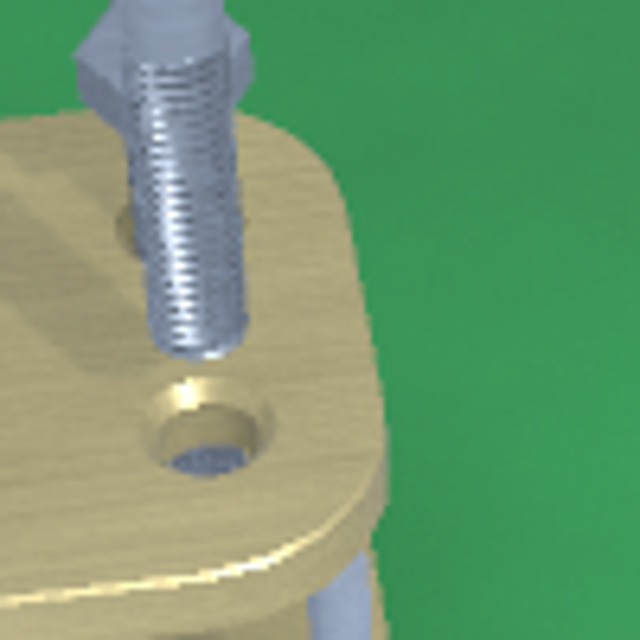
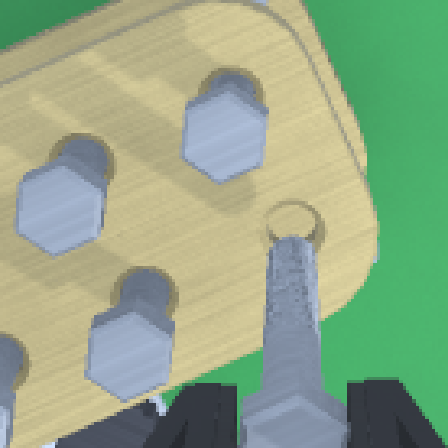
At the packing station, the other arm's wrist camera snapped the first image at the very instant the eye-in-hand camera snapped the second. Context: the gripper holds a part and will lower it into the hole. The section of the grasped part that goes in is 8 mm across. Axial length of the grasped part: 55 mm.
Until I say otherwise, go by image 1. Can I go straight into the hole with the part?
Yes. It's lined up and straight, so push it straight in.
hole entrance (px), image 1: (207, 426)
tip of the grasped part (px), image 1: (199, 329)
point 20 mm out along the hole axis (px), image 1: (189, 238)
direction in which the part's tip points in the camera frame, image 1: [0.05, 0.76, 0.65]
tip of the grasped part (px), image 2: (292, 258)
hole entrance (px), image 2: (292, 232)
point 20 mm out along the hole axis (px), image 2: (291, 285)
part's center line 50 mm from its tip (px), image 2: (292, 434)
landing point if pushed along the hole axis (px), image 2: (292, 231)
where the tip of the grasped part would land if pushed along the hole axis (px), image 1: (208, 426)
